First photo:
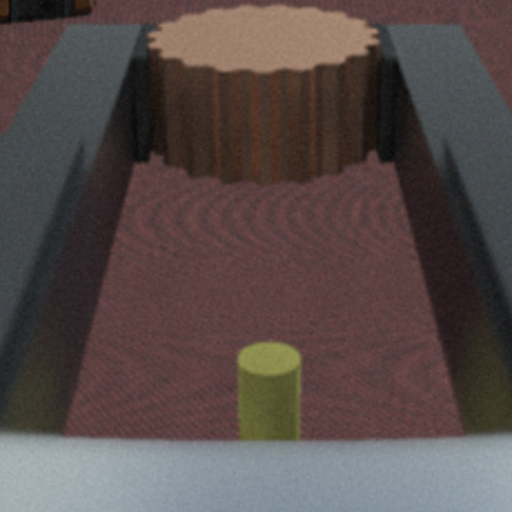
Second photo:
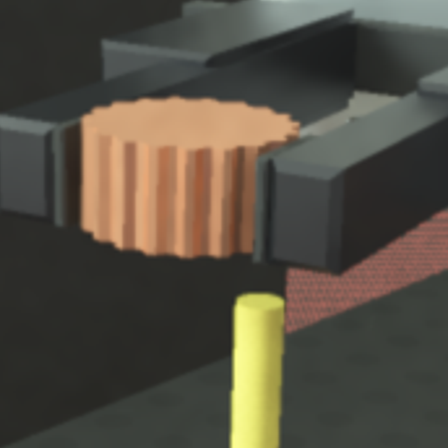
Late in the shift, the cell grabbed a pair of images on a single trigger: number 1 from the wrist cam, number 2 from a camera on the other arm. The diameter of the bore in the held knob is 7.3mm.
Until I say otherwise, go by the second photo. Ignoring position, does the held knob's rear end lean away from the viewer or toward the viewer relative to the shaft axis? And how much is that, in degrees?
0 deg

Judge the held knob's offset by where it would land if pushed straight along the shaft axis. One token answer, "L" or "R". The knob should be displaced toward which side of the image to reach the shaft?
R

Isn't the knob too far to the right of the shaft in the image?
No

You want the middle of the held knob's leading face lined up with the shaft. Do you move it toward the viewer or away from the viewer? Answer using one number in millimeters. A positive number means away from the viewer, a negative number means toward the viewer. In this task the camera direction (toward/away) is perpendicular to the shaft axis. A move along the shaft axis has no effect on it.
20.2

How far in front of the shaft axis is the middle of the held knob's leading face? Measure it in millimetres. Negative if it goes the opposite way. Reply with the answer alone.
20.2

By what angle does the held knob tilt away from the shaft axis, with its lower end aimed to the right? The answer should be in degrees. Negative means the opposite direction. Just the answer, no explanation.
-1
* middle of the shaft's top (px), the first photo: (269, 358)
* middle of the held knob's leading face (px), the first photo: (264, 140)
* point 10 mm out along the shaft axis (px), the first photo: (268, 280)
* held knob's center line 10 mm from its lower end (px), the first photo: (263, 63)
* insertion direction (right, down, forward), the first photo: [0.00, 0.97, 0.25]
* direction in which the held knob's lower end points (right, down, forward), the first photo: [0.01, 0.97, 0.25]
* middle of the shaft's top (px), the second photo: (260, 301)
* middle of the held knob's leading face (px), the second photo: (188, 224)
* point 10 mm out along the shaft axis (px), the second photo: (262, 235)
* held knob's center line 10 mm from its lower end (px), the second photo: (190, 149)
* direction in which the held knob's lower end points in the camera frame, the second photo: [-0.04, 0.92, 0.40]
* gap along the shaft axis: 17.3 mm
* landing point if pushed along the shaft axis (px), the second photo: (186, 348)
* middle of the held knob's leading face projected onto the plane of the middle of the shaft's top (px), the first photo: (265, 264)

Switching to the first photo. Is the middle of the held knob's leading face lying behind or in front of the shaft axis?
behind

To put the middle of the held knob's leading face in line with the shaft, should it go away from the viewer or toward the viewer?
toward
